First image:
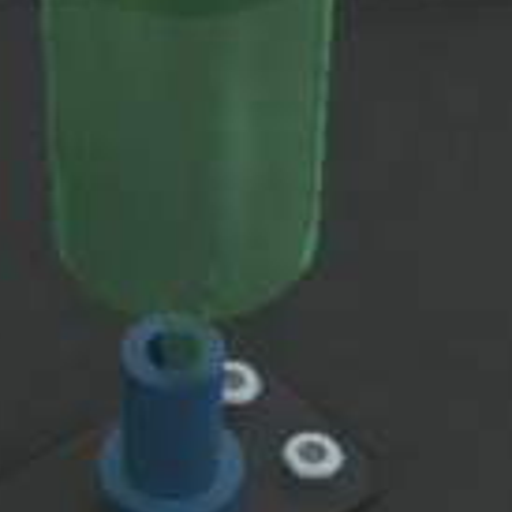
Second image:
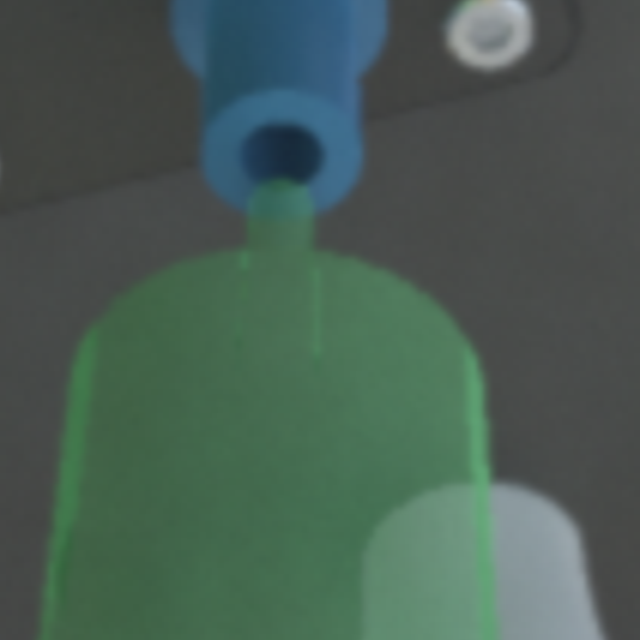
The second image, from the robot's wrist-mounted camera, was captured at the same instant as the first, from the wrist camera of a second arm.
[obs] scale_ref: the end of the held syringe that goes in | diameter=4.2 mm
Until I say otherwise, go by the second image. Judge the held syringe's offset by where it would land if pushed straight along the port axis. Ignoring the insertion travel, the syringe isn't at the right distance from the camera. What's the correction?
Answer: Bring it closer to the camera.

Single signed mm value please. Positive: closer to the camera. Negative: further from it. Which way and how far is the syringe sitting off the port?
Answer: -2.5

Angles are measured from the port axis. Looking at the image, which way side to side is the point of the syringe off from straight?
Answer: Right

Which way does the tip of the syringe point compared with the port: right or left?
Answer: Right

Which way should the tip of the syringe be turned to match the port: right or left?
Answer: Left

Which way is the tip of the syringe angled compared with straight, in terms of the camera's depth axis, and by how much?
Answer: Toward the camera, 2°

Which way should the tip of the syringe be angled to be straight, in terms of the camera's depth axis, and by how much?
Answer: Away from the camera, 2°
